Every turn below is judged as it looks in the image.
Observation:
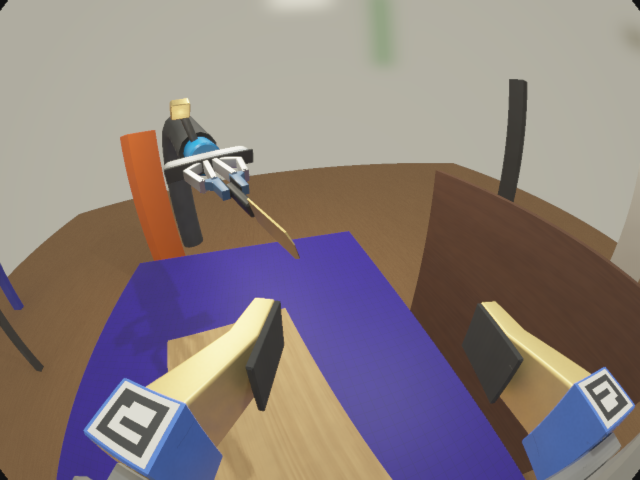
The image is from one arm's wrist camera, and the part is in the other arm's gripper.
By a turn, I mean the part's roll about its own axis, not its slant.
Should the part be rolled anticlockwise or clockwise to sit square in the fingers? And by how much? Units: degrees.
17 degrees clockwise
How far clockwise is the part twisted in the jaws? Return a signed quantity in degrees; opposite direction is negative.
-17
